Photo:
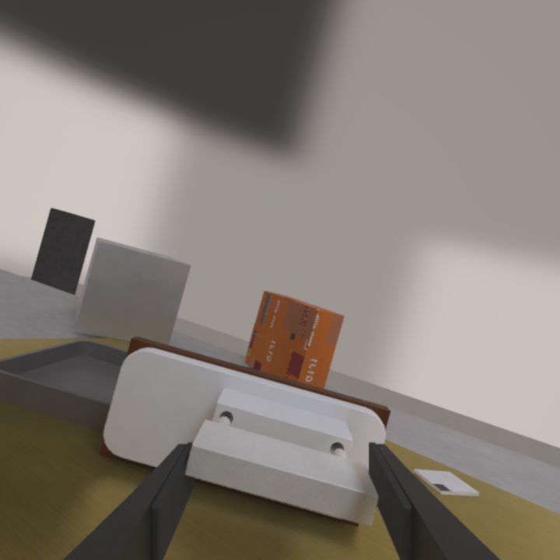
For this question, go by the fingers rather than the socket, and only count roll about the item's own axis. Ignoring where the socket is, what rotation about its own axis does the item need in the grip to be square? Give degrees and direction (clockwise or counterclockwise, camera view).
16° counterclockwise
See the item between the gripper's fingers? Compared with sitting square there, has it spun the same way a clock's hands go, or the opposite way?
It has spun the same way as a clock's hands, by 16°.
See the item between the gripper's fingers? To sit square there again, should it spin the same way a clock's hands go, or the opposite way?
It should spin the opposite way to a clock's hands, by 16°.
